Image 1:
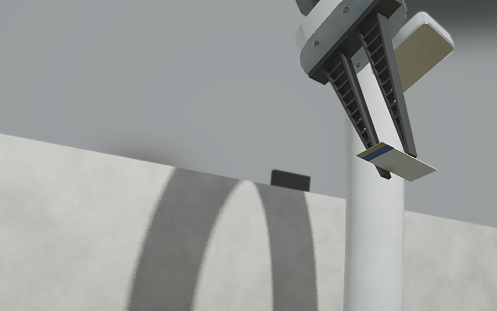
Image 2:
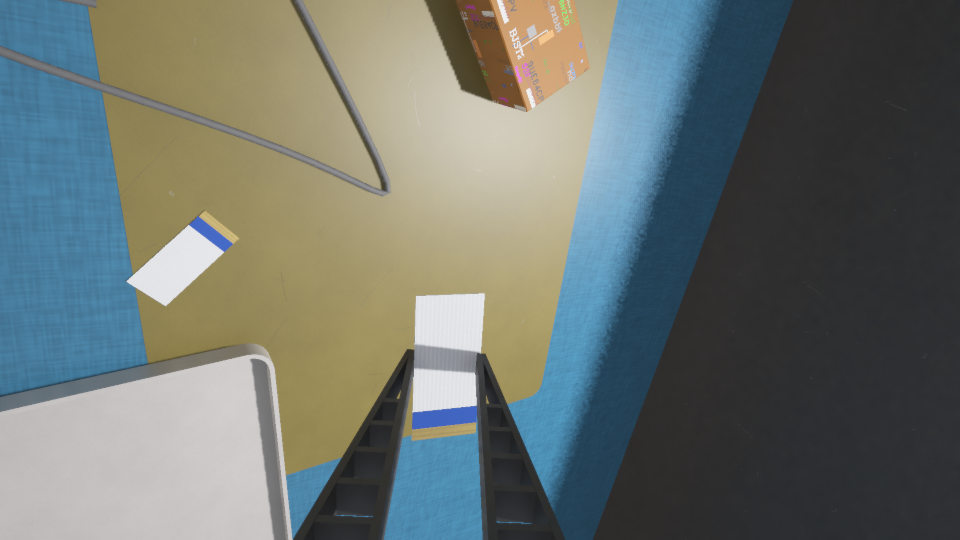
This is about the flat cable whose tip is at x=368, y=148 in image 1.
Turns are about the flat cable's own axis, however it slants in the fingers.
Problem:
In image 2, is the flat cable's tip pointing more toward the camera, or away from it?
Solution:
Away

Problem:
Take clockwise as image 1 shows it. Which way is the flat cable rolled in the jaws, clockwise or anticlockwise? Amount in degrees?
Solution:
15° clockwise
